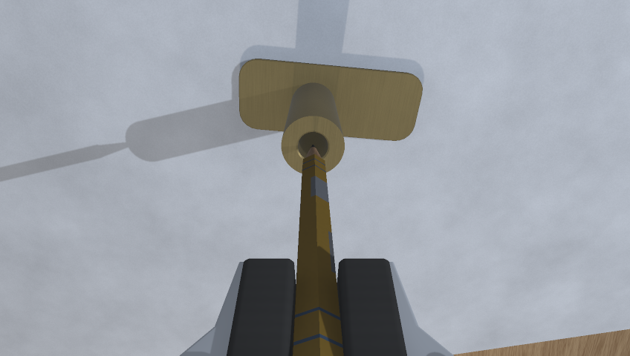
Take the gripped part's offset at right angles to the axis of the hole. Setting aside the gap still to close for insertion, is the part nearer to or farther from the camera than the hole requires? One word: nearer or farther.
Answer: nearer
